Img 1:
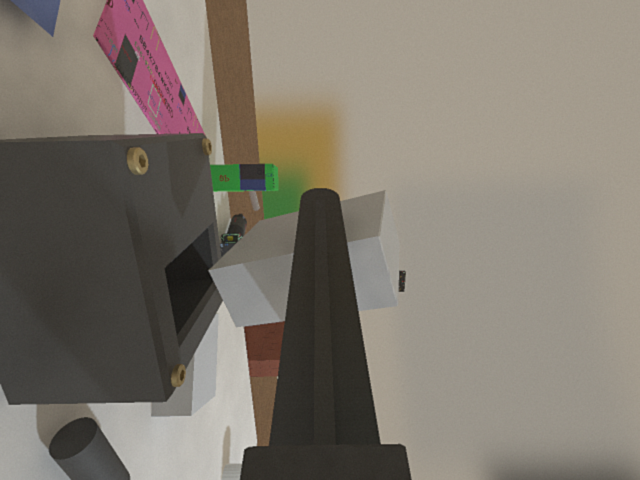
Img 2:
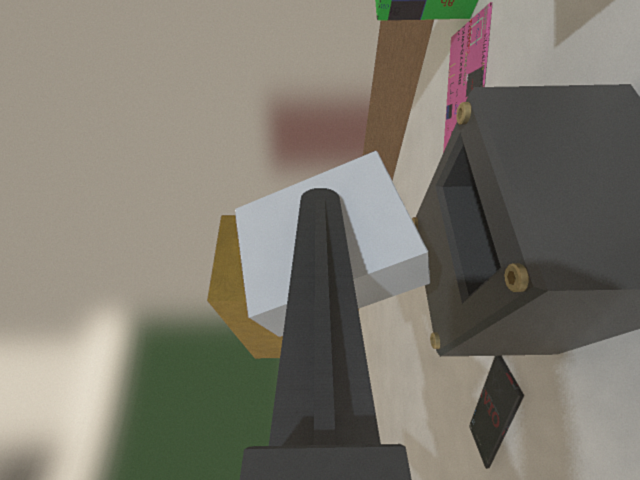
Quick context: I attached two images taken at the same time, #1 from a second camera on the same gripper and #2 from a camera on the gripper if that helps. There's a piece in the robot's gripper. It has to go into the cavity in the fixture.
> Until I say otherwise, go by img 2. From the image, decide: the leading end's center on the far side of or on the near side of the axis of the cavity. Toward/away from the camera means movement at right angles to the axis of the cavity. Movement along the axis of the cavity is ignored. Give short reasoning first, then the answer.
Img 2: leading end at [403, 215], cavity at [461, 218]
Img 1: leading end at [248, 267], cavity at [198, 275]
Let g be the gap along the axis, d the offset away from img 2's camera, and s the offset downward in img 2
s ≈ -1.5 mm
In img 2 it looks 18.7 mm out along the axis: 0.92 g + 0.38 d = 18.7
In img 1 it looks -2.8 mm across the axis (down is positive): -0.99 d - 0.14 s = -2.8
Solving: g = 19.1 mm, d = 3.0 mm
Answer: Far side
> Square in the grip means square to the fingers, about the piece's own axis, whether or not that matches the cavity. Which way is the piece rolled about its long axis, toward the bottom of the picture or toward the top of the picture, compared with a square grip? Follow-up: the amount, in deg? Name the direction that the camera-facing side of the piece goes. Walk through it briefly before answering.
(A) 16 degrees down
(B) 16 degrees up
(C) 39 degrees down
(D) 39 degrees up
Across its leading end, its midline runs from [381, 171] to [429, 268]
Square in the fingers, that would run from [384, 183] to [427, 258]
So it's rolled about 16° toward the bottom of the picture
Answer: A
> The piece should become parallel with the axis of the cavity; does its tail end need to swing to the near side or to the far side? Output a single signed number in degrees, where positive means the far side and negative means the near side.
-6
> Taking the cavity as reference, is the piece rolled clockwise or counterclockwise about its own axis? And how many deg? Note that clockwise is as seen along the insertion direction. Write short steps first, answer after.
Across its leading end, its midline runs from [381, 171] to [429, 268]
Matched to the cavity, that would run from [381, 169] to [429, 270]
So it's rolled about 4° counterclockwise
Answer: 4 degrees counterclockwise
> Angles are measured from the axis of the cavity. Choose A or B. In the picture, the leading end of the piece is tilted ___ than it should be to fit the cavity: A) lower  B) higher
B
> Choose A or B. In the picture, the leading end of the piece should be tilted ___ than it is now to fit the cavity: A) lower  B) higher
A
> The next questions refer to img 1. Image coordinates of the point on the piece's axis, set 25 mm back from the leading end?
[306, 256]
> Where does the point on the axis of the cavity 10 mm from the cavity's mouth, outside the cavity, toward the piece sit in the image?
[224, 275]
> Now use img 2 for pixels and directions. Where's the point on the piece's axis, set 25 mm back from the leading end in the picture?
[336, 240]
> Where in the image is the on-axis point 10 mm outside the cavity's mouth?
[431, 219]
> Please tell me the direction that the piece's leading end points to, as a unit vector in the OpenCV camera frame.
[0.93, -0.36, -0.12]
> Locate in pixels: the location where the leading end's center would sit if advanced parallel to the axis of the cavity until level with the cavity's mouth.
[457, 214]
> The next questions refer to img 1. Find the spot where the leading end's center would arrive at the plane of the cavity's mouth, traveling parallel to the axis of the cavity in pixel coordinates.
[200, 268]
